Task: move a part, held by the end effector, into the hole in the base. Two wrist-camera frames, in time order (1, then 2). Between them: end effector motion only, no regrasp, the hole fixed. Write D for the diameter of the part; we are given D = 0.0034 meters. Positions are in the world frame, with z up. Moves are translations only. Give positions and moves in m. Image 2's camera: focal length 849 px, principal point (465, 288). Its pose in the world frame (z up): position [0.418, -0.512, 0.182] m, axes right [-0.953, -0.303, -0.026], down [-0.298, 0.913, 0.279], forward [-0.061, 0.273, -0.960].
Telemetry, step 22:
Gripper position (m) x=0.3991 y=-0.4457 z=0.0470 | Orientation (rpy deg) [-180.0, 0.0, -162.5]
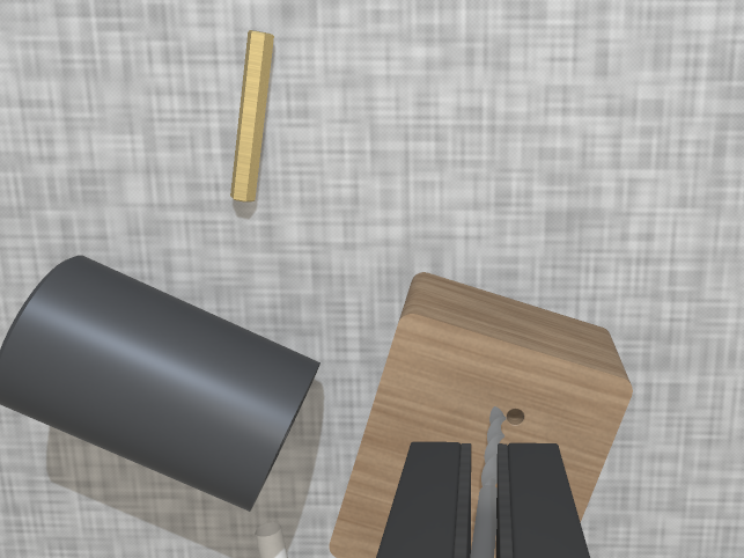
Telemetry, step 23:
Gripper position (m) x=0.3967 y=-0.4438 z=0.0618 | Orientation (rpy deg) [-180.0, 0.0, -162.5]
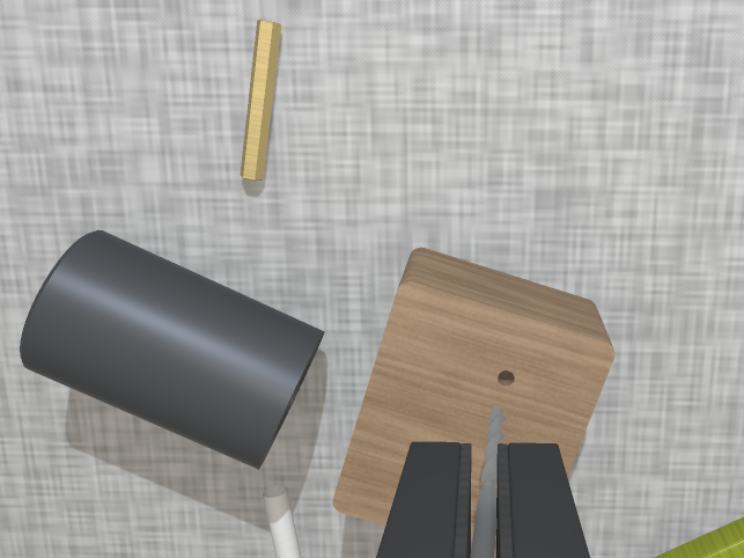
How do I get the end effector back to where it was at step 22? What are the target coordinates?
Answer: x=0.3991 y=-0.4457 z=0.0470

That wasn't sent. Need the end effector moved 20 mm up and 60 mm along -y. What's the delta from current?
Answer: x=0.0000 y=-0.0600 z=0.0200

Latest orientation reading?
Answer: [-180.0, 0.0, -162.5]

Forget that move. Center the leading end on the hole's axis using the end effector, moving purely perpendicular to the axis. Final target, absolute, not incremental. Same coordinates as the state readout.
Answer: x=0.3949 y=-0.4444 z=0.0618
